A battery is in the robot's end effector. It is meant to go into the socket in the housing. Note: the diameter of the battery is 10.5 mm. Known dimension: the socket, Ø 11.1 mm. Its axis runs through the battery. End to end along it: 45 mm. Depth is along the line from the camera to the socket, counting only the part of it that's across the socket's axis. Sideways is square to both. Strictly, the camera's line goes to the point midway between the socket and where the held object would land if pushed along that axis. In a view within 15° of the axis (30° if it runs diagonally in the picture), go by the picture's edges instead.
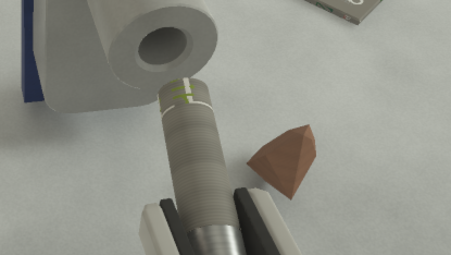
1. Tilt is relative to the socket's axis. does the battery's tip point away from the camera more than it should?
no

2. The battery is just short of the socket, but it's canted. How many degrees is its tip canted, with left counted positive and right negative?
-10°

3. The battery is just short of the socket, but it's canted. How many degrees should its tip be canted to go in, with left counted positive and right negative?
+10°

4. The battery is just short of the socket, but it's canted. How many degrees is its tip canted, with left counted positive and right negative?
-10°
